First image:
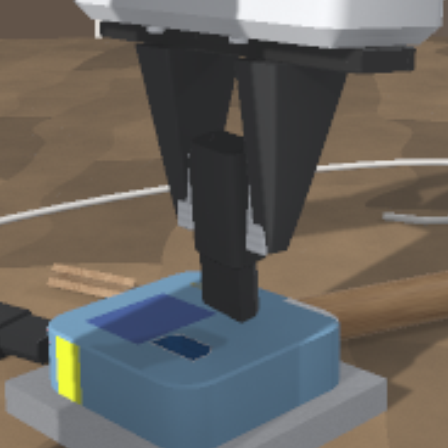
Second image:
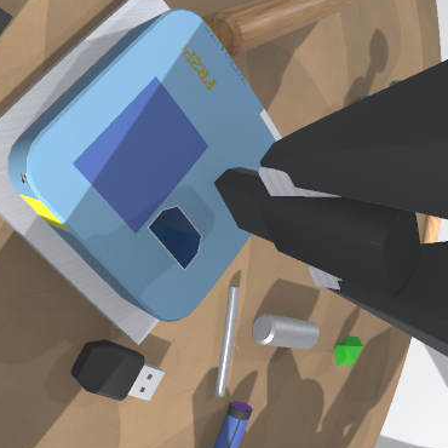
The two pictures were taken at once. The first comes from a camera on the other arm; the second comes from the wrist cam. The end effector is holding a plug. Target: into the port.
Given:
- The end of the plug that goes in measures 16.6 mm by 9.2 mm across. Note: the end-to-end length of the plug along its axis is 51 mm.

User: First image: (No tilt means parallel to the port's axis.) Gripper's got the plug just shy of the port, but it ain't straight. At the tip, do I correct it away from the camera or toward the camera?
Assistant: Toward
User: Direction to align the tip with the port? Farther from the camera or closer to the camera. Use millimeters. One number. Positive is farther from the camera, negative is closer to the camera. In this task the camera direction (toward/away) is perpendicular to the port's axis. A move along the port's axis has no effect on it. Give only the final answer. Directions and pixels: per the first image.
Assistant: -10.9
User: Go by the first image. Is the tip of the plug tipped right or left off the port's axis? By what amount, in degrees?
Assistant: 2° right
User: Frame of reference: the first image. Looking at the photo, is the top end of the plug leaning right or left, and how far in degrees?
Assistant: Left, 2°
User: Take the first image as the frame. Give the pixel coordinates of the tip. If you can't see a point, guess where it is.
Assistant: [233, 307]
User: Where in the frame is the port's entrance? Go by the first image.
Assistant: [184, 346]
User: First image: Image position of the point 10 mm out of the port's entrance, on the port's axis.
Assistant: [183, 312]
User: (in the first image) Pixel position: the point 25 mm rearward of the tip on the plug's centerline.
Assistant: [229, 229]
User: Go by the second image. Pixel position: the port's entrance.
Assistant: [178, 235]
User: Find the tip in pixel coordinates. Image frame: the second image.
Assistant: [237, 194]
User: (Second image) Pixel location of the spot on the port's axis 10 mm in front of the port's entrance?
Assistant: [201, 241]
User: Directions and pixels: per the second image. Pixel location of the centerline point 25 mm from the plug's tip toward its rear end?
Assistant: [306, 217]
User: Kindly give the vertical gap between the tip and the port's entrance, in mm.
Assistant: 7.0
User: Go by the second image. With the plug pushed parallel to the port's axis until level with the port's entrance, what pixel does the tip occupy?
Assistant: [220, 192]
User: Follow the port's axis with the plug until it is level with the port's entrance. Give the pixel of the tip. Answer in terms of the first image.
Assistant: [234, 330]
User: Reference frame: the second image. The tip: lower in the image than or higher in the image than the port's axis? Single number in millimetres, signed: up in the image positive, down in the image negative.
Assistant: 13.4
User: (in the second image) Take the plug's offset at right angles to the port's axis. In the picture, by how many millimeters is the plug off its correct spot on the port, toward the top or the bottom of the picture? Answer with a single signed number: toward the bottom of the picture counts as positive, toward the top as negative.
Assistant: -13.4 mm
